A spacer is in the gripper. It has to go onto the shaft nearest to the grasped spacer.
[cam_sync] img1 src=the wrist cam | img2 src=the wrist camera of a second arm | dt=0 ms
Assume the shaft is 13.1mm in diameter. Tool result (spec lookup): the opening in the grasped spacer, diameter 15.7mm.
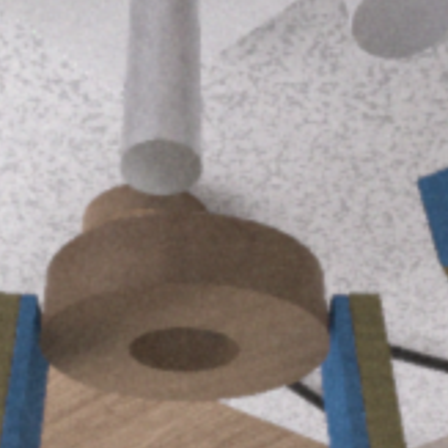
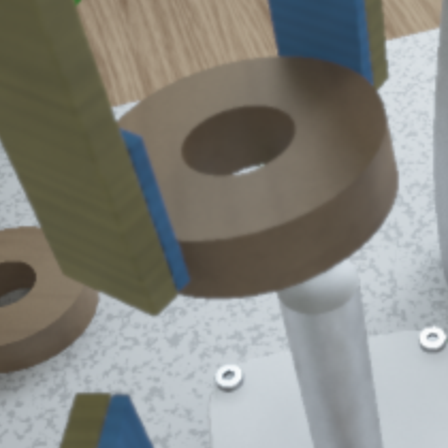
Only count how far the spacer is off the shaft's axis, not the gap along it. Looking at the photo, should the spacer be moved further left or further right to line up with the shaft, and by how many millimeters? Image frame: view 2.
Further right, 6 mm
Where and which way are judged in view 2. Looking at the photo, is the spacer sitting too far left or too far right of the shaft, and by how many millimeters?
Too far left, 6 mm
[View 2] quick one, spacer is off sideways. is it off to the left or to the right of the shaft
to the left
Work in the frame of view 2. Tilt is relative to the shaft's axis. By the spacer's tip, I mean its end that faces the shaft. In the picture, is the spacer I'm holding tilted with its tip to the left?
No
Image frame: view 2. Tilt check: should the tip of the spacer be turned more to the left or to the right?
left
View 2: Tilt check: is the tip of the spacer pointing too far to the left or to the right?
right
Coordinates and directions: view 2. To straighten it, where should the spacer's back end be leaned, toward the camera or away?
It should be leaned toward the camera.
